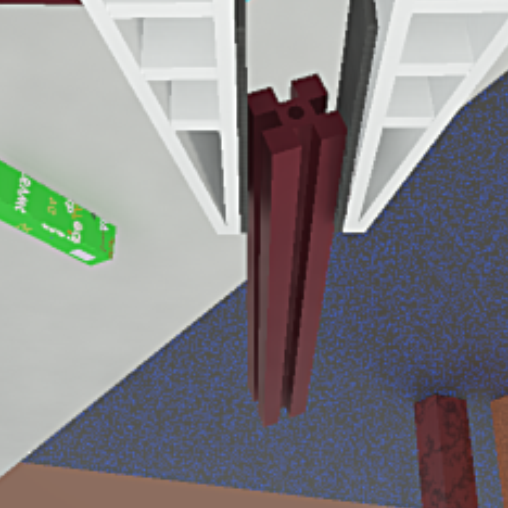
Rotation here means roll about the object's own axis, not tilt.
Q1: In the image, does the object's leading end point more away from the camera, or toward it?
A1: Away

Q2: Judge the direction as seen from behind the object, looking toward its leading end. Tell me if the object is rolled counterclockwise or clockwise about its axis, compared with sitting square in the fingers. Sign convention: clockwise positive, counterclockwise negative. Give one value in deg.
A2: -19.3
